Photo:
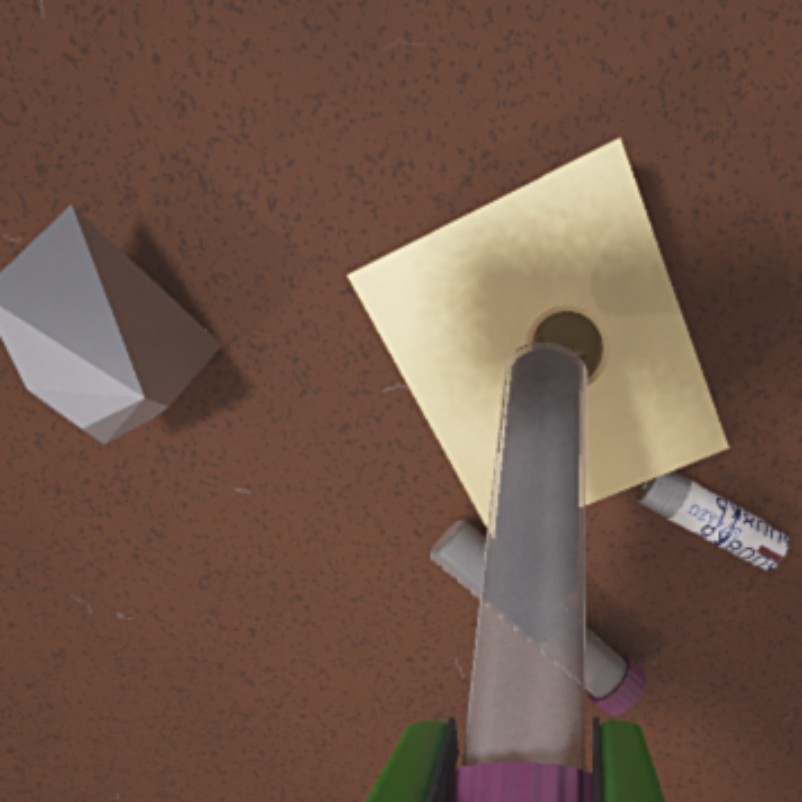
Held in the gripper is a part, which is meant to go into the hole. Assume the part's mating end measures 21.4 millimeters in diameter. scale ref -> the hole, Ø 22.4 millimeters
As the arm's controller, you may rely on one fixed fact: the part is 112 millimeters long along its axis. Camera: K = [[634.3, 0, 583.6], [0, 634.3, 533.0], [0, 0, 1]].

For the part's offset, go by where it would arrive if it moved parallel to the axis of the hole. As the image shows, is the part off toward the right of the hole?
No
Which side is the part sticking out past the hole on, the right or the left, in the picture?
left
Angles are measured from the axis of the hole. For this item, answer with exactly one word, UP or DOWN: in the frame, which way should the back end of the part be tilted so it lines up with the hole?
UP
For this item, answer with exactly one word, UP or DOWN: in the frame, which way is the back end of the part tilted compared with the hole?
DOWN
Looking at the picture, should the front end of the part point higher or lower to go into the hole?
lower
